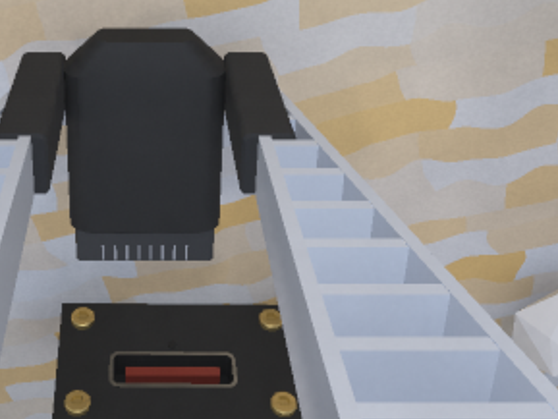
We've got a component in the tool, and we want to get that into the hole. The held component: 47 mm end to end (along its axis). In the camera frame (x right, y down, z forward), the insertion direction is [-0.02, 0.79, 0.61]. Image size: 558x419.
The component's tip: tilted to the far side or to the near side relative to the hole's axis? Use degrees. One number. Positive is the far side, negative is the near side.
-14
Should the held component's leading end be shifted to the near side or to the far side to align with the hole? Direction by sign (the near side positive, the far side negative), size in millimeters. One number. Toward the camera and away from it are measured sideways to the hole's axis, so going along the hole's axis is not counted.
0.1
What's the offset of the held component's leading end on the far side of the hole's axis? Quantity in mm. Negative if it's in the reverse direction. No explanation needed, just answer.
0.1
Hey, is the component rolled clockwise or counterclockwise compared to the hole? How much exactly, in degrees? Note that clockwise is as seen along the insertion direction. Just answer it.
0°
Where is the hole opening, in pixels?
(172, 369)
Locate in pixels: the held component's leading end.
(144, 250)
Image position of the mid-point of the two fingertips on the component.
(144, 77)
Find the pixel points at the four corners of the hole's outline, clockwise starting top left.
(113, 354), (231, 355), (234, 384), (112, 383)
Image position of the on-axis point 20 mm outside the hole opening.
(176, 315)
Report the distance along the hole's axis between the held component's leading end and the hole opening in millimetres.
40.6 mm
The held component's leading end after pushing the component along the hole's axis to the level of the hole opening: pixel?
(141, 366)
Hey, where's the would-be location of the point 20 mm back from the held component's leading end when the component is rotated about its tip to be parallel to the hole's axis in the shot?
(146, 180)
